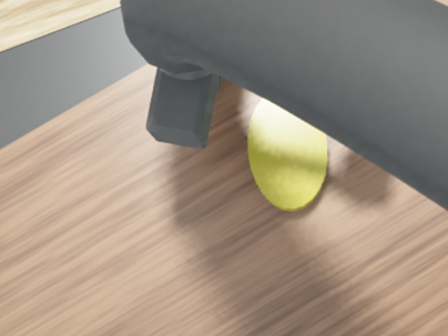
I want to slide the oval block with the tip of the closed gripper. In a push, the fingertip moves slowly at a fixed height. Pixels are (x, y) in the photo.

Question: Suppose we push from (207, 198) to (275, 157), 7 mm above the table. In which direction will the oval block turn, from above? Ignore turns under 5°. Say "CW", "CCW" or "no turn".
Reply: no turn

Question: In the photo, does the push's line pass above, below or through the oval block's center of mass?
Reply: Through it
